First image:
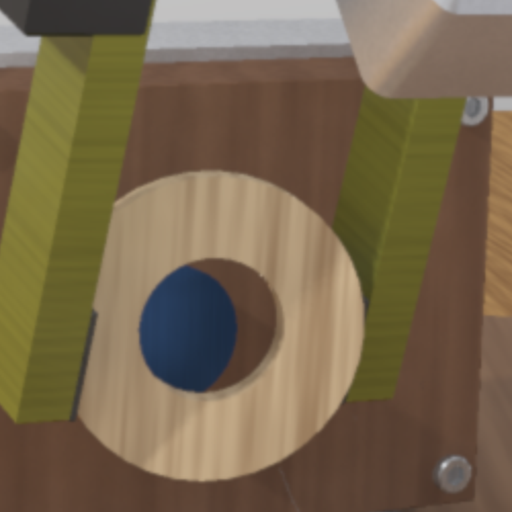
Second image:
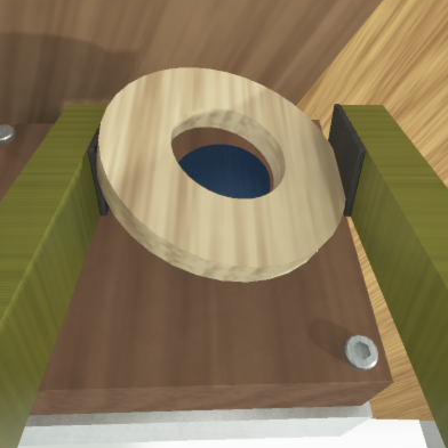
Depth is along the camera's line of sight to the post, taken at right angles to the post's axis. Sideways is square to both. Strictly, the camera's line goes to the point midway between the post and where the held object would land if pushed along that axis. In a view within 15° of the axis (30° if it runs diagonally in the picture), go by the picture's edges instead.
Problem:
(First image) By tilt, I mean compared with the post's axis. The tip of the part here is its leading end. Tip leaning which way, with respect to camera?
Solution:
Away from the camera.

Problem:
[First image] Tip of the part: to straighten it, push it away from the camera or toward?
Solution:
Toward

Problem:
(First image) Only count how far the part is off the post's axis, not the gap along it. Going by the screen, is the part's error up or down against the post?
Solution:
The error is up on the screen.

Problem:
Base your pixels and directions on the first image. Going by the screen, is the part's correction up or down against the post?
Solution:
The correction is down on the screen.

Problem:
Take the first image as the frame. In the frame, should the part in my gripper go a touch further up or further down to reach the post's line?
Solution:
down

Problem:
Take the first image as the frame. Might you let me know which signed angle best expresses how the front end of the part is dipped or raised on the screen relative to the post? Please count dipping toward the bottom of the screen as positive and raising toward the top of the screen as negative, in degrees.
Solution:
-7°

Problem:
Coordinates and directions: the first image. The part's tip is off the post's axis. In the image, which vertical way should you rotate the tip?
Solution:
Down
